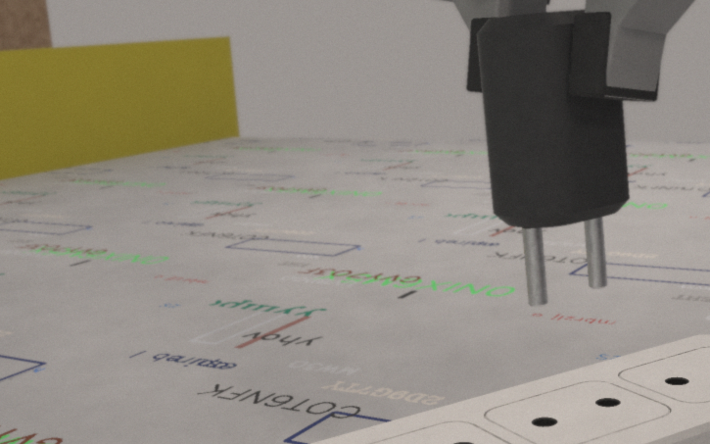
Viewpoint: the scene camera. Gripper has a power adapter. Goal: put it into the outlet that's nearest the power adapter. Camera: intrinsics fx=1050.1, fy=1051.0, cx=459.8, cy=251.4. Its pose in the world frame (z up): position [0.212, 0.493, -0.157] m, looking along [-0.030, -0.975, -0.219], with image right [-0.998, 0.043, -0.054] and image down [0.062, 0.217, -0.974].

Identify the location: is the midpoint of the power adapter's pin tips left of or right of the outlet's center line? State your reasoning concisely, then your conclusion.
Lower end at [569, 296], outlet at [576, 412]
Gap along the axis ≈ 28.4 mm
Pushed straight in, it lands at [572, 413]
Its miss has a component of 4.0 px left
Scale that way ≈ 4.29 px/mm
Offset = 4.0 / 4.29 = 0.9 mm
=> left
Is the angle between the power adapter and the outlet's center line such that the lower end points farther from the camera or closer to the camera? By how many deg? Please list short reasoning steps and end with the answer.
If it were straight, the power adapter would be seen about 75° from end-on
It's seen about 77° from end-on
Its rear end leans 77 - 75 = 2° farther from the camera, so its lower end points closer to the camera
=> 2° closer
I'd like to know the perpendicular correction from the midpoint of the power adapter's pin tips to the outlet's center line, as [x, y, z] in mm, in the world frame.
[-1.0, -0.6, 0.0]
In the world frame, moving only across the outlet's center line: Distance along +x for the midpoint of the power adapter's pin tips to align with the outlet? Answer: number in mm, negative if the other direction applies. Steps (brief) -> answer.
Move right ≈ 0.9 mm, along [-0.99, 0.14, 0.00]
Move farther from the camera ≈ 0.7 mm, along [-0.14, -0.99, 0.00]
x: 0.9 × -0.99 + 0.7 × -0.14 = -1.0 mm
=> -1.0
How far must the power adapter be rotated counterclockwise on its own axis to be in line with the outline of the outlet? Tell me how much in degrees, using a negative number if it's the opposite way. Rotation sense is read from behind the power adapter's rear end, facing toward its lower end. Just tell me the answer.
-6
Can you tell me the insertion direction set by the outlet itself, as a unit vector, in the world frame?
[0.00, 0.00, -1.00]
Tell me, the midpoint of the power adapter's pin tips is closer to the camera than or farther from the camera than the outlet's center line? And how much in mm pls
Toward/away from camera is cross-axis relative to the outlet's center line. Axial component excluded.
0.7 mm closer
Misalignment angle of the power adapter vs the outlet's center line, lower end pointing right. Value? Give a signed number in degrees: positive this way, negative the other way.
3
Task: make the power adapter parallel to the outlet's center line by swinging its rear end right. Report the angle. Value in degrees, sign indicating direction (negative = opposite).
3
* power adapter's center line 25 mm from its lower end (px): [560, 187]
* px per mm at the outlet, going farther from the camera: 1.6
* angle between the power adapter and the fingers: 10°
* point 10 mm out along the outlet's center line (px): [575, 371]
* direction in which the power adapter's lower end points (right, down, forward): [0.10, 0.98, 0.18]
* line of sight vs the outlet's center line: 68°
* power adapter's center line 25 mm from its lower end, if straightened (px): [565, 187]
